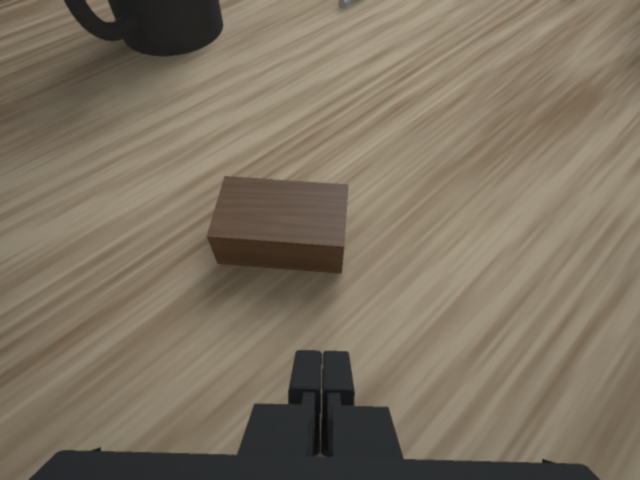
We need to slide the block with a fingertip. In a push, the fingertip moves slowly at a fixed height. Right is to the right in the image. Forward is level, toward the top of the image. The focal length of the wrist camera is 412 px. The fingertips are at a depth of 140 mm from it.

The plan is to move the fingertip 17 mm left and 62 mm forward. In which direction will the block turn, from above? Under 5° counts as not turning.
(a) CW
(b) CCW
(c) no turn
c
